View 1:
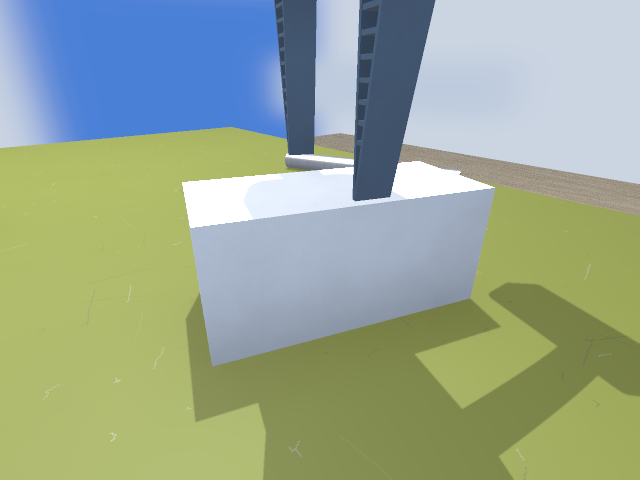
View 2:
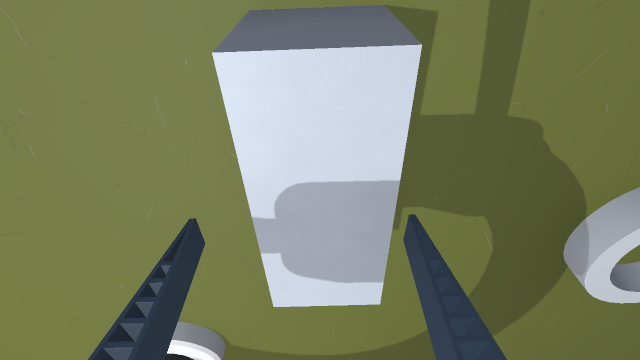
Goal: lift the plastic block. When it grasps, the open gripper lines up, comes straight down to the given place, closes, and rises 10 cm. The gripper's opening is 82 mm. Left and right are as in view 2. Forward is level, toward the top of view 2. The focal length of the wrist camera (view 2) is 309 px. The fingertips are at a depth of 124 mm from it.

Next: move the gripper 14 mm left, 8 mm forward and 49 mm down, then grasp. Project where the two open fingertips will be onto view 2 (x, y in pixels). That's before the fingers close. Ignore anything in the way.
(197, 147) and (358, 144)

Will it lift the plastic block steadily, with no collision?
No

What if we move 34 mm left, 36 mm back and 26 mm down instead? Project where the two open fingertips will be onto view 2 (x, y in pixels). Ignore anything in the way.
(168, 240) and (320, 237)

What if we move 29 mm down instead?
(217, 185) and (391, 182)

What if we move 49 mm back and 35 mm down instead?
(238, 242) and (377, 239)

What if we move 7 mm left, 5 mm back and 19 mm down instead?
(200, 207) and (379, 203)

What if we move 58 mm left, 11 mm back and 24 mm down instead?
(99, 211) and (269, 208)

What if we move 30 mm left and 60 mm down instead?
(177, 149) and (326, 146)

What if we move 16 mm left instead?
(160, 231) and (366, 227)

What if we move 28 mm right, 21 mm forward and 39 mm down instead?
(275, 135) and (455, 131)
